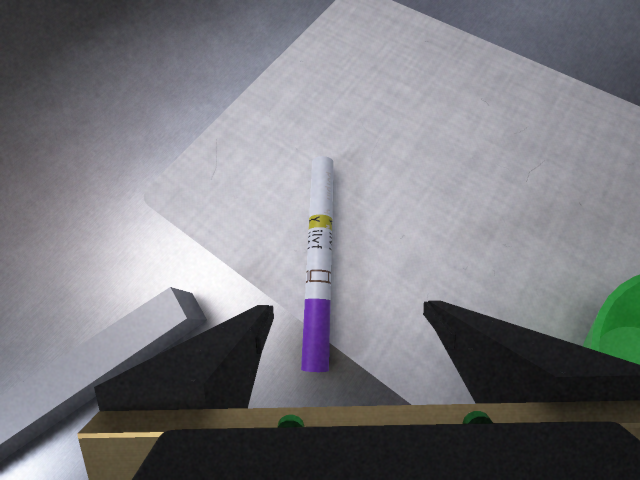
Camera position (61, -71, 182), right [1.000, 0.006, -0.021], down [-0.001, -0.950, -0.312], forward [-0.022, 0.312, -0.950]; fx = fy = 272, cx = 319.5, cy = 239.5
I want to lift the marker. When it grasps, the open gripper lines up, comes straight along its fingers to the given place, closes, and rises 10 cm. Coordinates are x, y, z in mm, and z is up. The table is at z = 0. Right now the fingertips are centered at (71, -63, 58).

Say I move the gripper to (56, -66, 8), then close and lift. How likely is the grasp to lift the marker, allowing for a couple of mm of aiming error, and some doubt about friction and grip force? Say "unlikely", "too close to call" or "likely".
likely
